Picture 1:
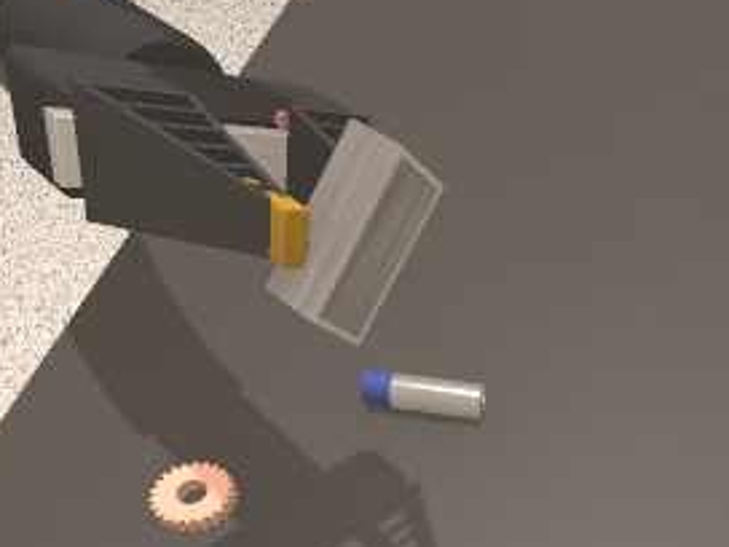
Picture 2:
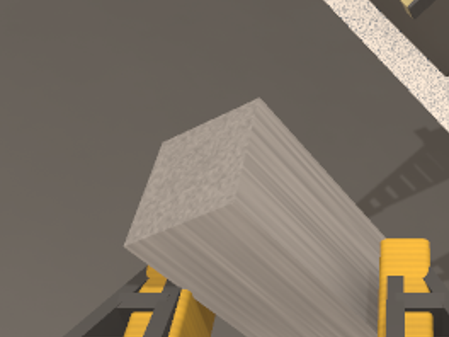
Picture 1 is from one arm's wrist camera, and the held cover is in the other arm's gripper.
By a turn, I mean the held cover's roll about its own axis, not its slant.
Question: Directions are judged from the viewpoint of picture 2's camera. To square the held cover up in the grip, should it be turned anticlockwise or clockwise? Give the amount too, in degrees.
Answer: 29 degrees clockwise
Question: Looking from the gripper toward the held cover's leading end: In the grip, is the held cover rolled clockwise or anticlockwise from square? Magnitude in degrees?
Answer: 29 degrees anticlockwise
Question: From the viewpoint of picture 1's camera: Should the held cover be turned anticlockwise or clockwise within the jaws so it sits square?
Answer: anticlockwise
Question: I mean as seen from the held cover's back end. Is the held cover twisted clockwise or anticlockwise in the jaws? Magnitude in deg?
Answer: 29 degrees anticlockwise
